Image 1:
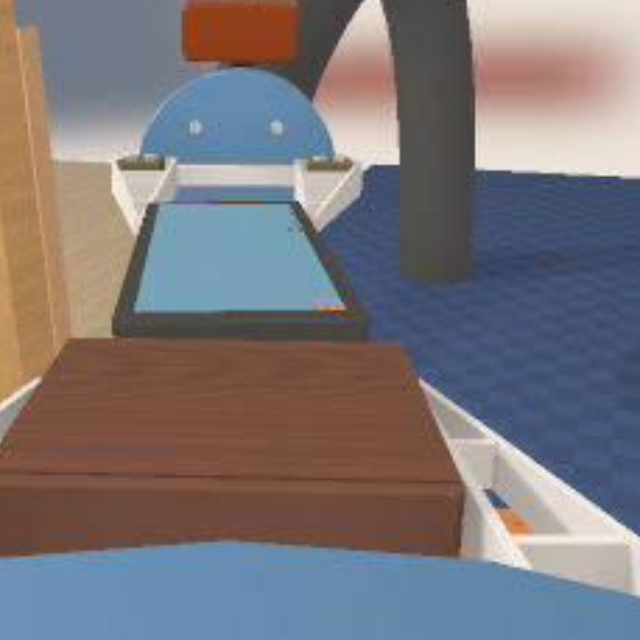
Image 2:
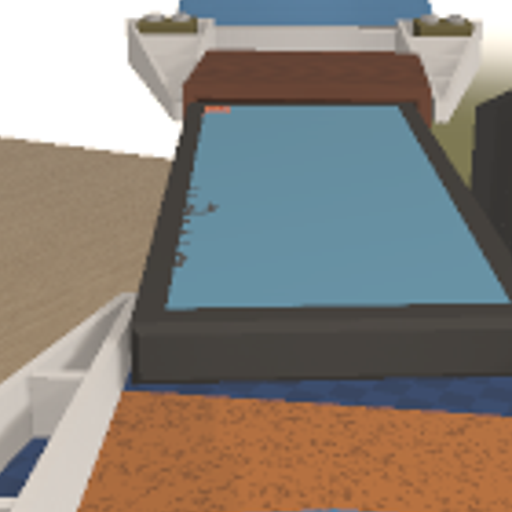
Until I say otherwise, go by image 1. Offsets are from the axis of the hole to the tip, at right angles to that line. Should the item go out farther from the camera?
Yes
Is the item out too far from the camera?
No
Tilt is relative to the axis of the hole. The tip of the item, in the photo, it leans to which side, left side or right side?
right
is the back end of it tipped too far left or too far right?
left
